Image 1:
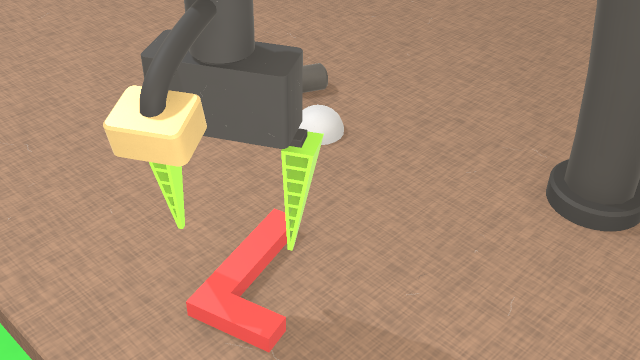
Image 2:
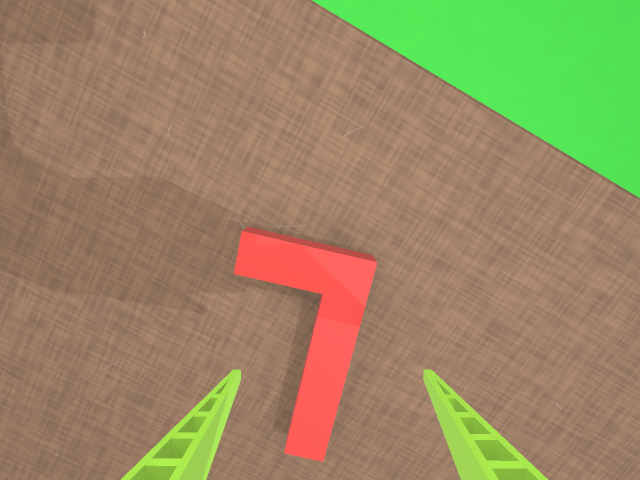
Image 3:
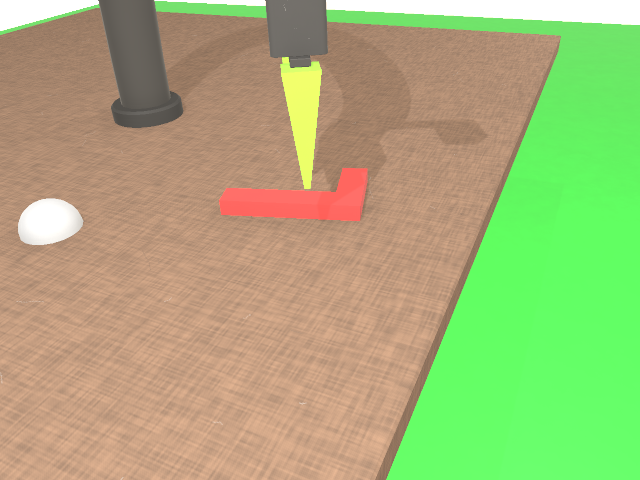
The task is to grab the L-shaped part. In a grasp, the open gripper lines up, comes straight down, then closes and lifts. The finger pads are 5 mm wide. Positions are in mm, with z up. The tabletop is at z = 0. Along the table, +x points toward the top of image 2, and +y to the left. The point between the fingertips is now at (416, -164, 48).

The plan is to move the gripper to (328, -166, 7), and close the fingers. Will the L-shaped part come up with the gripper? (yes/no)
no

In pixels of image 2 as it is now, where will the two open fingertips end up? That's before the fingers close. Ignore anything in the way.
(265, 461) and (401, 462)

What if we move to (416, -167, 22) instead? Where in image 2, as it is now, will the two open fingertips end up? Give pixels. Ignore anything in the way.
(256, 347) and (414, 346)

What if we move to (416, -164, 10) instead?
(256, 337) and (406, 337)

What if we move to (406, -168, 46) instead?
(250, 390) and (428, 390)

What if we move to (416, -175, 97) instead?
(234, 458) and (493, 460)
